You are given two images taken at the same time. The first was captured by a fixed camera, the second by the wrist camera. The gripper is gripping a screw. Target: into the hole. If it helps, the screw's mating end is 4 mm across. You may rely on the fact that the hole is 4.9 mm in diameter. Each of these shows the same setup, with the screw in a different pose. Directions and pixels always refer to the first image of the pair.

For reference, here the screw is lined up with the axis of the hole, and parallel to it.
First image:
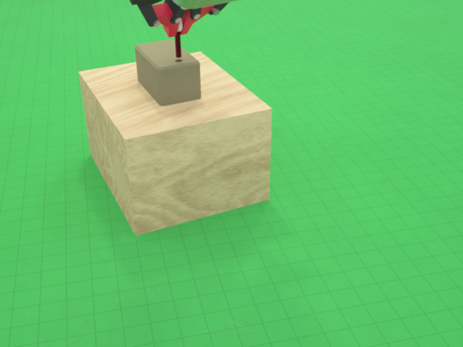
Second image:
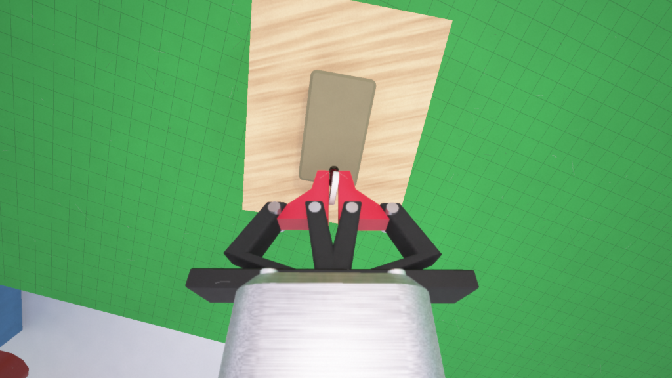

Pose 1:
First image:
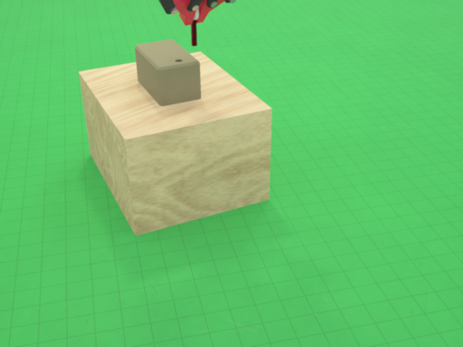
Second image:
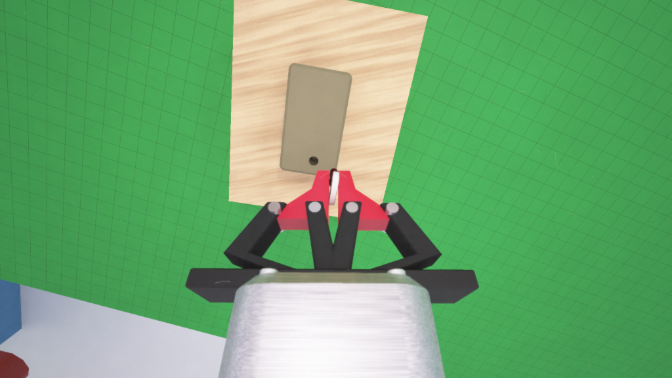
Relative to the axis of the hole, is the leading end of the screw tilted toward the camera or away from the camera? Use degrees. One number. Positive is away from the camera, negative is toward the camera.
1
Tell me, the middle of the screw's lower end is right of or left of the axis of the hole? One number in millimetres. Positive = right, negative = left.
11.0
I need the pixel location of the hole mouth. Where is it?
(178, 60)
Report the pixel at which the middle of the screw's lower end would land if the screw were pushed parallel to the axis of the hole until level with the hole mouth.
(194, 58)

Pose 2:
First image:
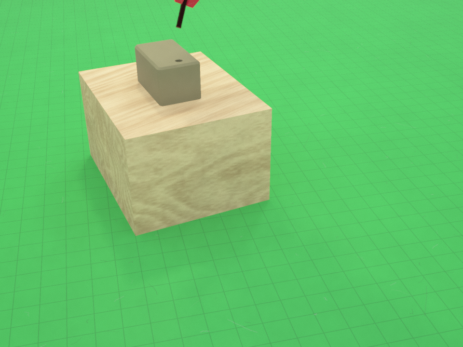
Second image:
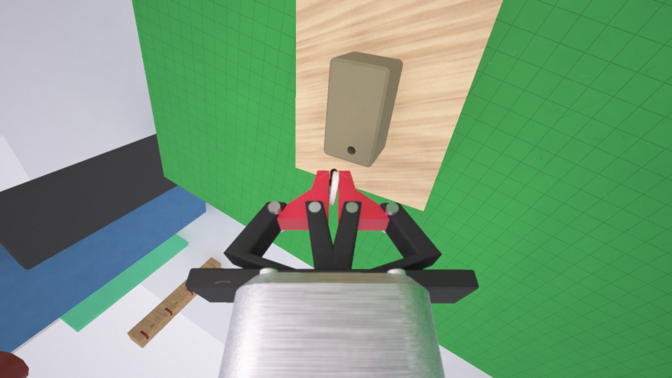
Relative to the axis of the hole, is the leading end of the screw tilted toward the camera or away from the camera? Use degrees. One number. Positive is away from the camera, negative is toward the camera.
-24
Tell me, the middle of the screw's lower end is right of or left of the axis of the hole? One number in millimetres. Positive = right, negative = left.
0.9
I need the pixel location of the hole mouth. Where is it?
(178, 60)
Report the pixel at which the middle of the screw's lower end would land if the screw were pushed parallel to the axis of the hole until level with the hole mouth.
(180, 61)

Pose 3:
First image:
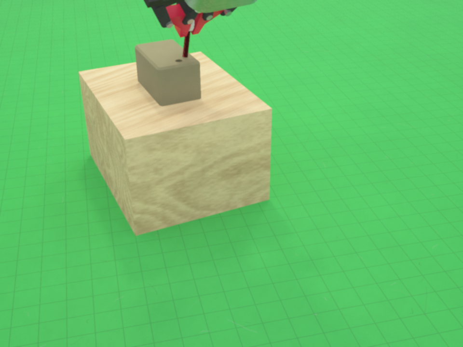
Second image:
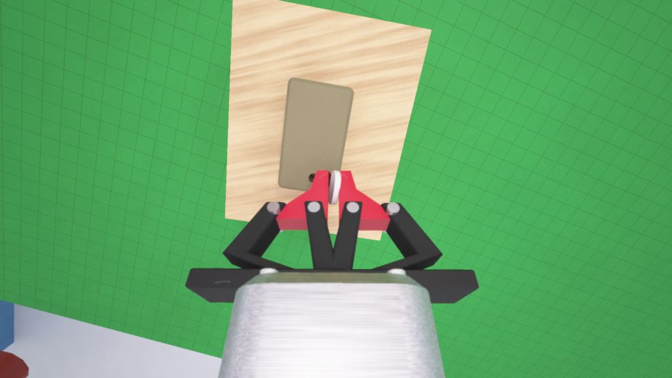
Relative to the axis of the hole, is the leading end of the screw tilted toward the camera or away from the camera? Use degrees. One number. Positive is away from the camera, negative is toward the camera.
-6
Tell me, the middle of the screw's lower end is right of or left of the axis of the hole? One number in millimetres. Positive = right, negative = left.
4.3
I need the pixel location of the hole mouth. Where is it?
(178, 60)
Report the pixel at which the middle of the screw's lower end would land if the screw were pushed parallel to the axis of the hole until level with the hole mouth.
(185, 57)

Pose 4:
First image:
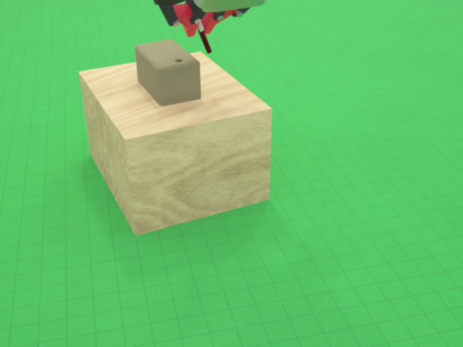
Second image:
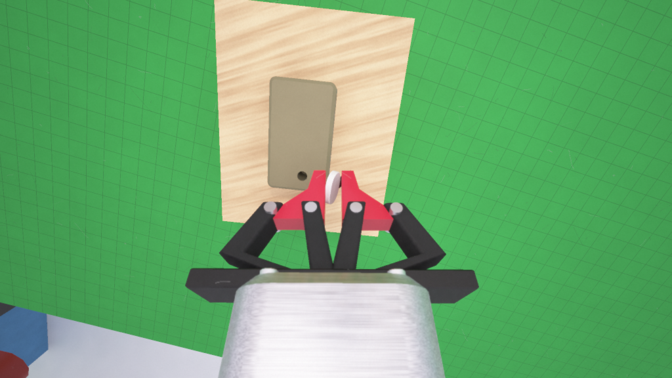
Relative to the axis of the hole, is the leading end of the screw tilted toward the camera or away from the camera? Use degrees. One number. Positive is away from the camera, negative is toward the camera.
10
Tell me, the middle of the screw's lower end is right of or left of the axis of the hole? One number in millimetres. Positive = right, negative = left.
21.3
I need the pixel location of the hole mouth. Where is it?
(178, 60)
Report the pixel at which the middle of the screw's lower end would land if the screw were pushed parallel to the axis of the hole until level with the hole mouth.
(209, 53)

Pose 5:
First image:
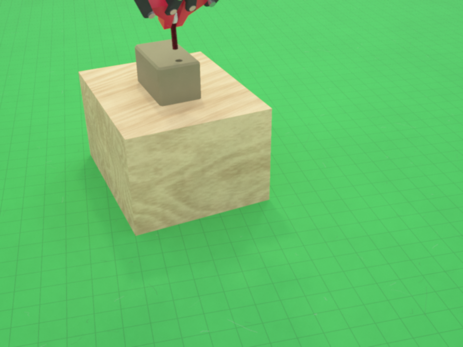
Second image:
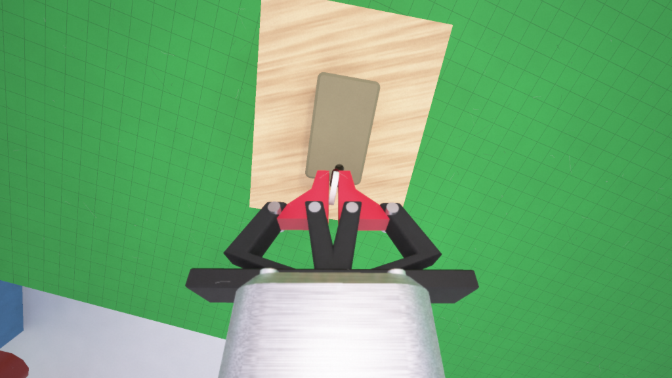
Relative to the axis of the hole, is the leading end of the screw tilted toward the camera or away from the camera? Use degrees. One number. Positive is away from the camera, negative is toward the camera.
1
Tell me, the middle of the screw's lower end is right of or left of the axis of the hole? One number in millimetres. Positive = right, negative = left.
-2.0
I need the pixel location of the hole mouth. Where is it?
(178, 60)
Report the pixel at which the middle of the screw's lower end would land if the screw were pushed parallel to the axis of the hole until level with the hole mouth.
(176, 60)
